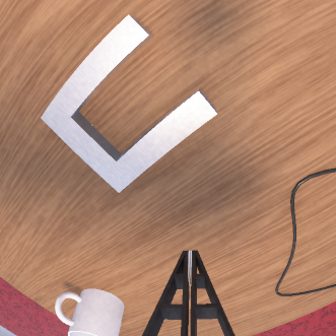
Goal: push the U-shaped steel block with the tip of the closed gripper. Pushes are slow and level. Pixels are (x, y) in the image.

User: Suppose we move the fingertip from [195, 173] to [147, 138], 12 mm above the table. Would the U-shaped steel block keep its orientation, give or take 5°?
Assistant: Yes.
